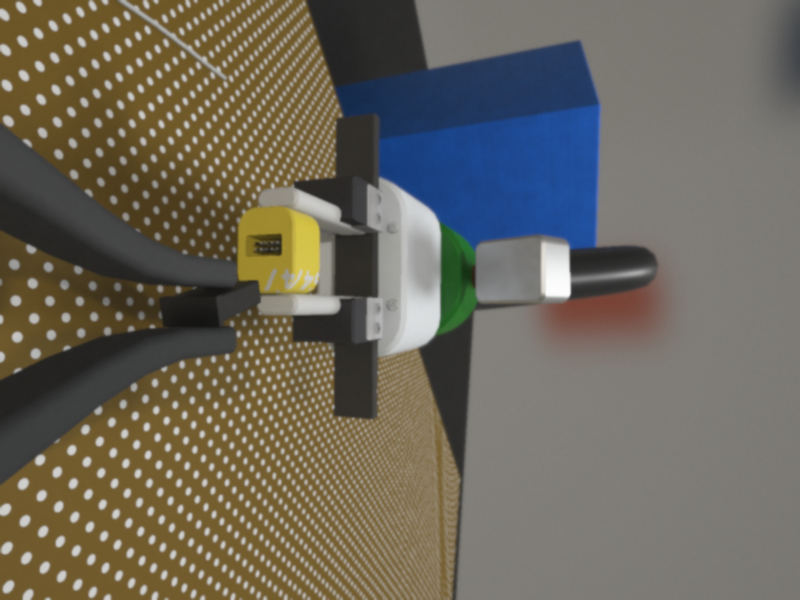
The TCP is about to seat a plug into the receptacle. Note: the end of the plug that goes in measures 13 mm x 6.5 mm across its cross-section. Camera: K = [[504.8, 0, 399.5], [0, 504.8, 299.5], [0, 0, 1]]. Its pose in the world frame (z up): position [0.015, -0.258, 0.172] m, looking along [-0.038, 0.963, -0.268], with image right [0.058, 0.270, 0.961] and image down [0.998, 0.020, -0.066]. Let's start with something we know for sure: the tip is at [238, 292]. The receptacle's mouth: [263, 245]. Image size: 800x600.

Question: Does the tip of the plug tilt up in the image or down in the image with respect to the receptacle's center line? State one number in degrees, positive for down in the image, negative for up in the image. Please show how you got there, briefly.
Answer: Tip at [238, 292]
20 mm back along its center line: [197, 309]
If it were straight, that would be at [185, 289]
The difference has a component of 17.8 px down in the image
At about 4.23 px/mm, that's 17.8 / 4.23 = 4.2 mm
Its rear end leans asin(4.2 / 20) = 12° that way, so its tip points up in the image
Answer: -12
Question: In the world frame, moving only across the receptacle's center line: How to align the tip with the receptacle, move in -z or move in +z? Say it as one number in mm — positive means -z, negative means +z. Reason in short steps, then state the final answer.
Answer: Move down in the image ≈ -14.5 mm, along [0.98, 0.01, -0.20]
Move away from the camera ≈ 8.0 mm, along [-0.20, 0.06, -0.98]
z: -14.5 × -0.2 + 8.0 × -0.98 = -4.9 mm
Answer: 4.9
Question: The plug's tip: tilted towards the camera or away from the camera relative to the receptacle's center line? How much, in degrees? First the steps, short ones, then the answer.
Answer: Tip at [238, 292]
20 mm back along its center line: [197, 309]
If it were straight, that would be at [185, 289]
The difference has a component of 12.0 px towards the camera
At about 3.44 px/mm, that's 12.0 / 3.44 = 3.5 mm
Its rear end leans asin(3.5 / 20) = 10° that way, so its tip points away from the camera
Answer: away, 10°
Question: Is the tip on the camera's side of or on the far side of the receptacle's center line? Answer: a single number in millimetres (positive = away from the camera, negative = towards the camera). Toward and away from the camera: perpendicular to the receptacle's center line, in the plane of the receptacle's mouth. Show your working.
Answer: Tip at [238, 292], receptacle at [263, 245]
Gap along the axis ≈ 20.4 mm
Pushed straight in, it lands at [279, 294]
Its miss has a component of 21.8 px towards the camera
Scale that way ≈ 2.74 px/mm
Offset = 21.8 / 2.74 = 8.0 mm
Answer: -8.0
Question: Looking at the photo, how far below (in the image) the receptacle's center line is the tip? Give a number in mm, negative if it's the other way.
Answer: 14.5
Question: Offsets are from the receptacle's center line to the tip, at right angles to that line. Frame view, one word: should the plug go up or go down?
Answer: up
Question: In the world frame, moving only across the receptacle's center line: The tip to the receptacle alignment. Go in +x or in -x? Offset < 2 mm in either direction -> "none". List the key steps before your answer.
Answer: Move down in the image ≈ -14.5 mm, along [0.98, 0.01, -0.20]
Move away from the camera ≈ 8.0 mm, along [-0.20, 0.06, -0.98]
x: -14.5 × 0.98 + 8.0 × -0.2 = -15.8 mm
Answer: -x
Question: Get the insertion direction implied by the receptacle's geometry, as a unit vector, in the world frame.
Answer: [0.00, 1.00, 0.06]
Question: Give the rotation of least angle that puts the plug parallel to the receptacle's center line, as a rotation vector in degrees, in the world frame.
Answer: [8, 1, -14]
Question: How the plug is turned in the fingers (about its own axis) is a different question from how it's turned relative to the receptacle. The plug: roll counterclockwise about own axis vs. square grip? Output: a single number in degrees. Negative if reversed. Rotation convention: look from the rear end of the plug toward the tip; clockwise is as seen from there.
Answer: 1
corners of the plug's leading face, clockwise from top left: [215, 280], [259, 279], [261, 303], [218, 303]
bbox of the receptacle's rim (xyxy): [245, 233, 282, 256]
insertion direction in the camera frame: [0.33, 0.02, 0.94]
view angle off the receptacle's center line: 35°
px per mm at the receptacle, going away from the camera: 2.7
